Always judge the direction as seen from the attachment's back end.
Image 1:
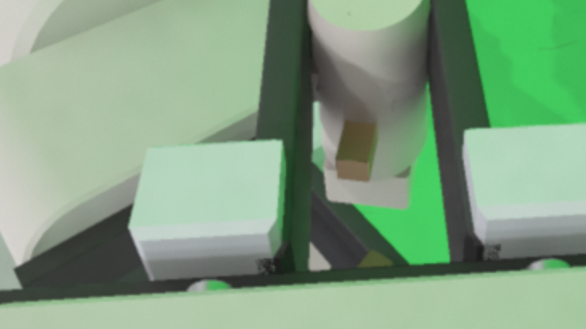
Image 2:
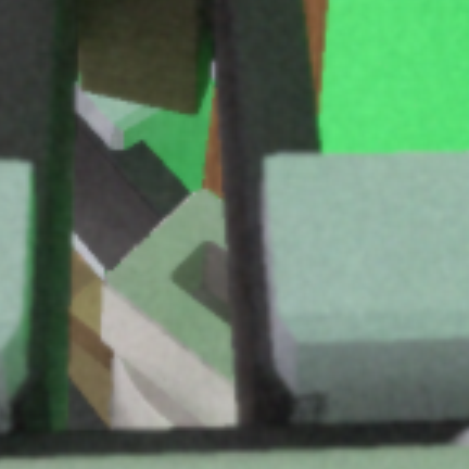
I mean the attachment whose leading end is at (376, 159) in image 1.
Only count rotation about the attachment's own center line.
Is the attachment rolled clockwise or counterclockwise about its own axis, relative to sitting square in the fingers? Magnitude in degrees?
clockwise, 12 degrees
